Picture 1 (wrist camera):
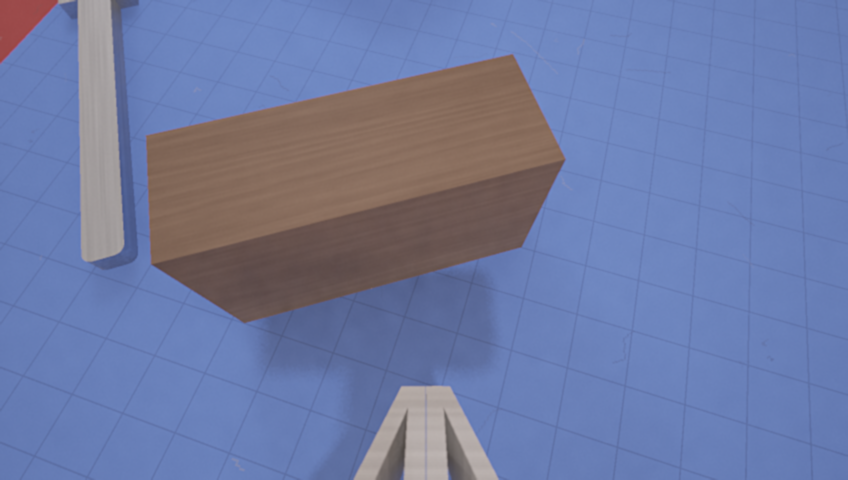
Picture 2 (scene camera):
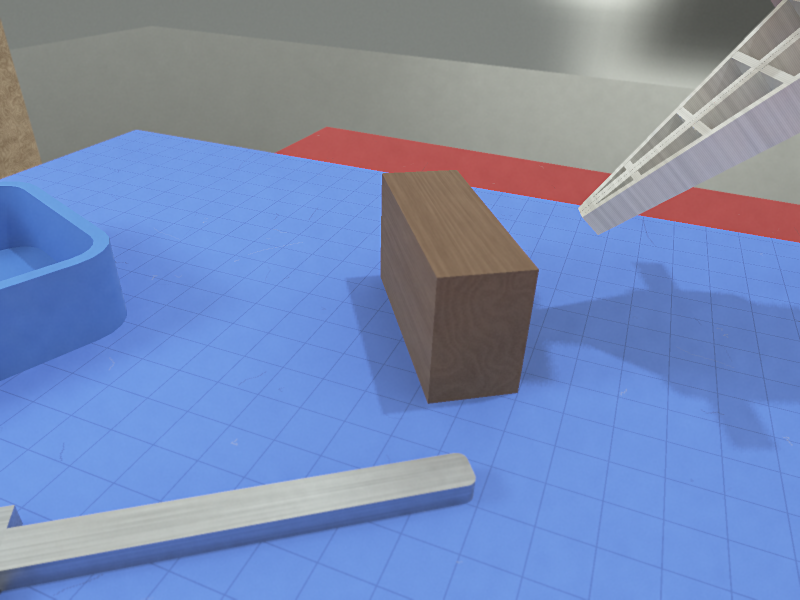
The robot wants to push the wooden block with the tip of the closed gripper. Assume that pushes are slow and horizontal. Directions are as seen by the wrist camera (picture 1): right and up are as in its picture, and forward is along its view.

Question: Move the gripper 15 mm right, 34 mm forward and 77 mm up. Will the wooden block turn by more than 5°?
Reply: Yes

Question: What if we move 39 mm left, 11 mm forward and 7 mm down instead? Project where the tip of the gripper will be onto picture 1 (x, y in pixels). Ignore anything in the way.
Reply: [261, 420]

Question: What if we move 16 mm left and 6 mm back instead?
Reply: [345, 421]
